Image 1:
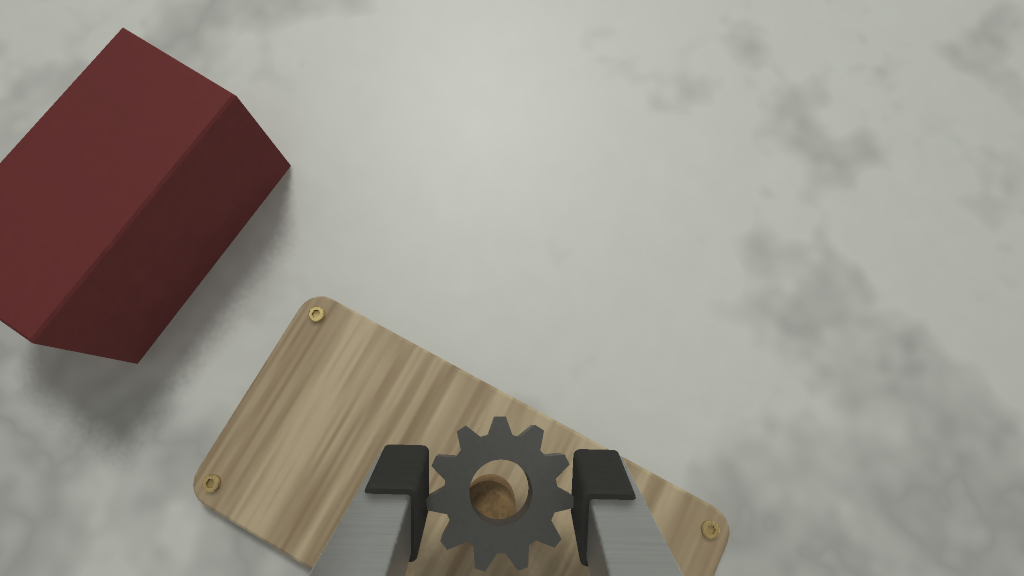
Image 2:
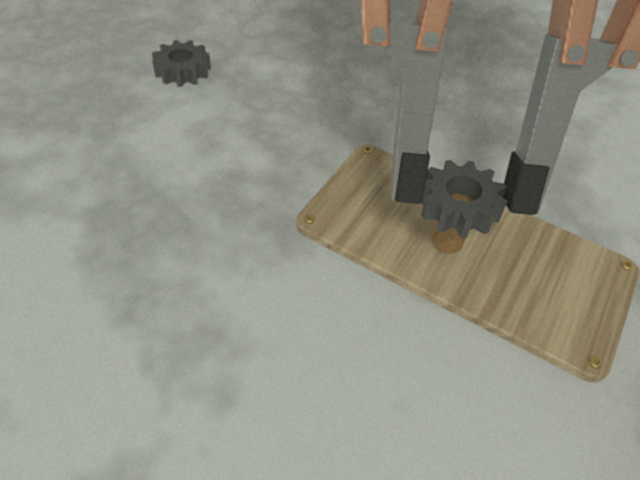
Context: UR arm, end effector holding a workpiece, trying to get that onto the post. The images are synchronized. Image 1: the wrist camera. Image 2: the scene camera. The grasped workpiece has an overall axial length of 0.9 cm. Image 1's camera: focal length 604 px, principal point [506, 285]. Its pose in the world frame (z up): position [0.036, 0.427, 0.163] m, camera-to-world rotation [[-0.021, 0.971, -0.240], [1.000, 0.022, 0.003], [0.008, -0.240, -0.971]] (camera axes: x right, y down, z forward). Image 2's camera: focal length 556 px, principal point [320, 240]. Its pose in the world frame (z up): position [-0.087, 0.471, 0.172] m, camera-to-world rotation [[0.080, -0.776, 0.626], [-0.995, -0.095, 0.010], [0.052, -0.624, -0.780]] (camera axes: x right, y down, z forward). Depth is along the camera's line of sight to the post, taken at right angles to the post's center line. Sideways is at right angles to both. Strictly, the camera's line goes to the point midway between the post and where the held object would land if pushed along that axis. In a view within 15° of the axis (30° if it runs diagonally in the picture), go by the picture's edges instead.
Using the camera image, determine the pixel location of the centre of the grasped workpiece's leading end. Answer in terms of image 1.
[498, 487]
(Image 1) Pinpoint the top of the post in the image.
[488, 511]
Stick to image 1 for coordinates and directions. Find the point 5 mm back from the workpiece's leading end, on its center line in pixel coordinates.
[500, 490]
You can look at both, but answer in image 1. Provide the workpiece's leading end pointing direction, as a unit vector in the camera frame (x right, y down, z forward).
[-0.06, 0.22, 0.97]
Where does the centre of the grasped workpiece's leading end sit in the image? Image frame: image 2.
[459, 205]
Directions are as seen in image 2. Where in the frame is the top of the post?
[463, 199]
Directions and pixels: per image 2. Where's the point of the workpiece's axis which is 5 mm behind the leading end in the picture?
[462, 195]
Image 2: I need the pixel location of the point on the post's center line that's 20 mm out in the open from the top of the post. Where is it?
[478, 157]
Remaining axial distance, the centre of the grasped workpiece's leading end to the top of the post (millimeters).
1 mm
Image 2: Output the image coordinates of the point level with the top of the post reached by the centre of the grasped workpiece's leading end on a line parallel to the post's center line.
[458, 208]
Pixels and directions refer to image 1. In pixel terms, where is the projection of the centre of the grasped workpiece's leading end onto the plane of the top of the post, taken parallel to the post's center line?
[499, 487]
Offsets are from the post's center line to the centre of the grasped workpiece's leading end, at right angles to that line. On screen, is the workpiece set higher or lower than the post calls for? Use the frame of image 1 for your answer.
higher
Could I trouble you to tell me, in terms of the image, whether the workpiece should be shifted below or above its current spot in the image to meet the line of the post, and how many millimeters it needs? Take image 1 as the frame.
Below, 5 mm
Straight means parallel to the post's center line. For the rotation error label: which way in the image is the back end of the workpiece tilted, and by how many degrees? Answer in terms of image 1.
Right, 3°
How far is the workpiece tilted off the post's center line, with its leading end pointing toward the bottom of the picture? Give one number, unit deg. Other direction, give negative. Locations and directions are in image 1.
-1
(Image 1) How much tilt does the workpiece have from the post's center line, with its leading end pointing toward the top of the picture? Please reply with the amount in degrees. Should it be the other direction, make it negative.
1
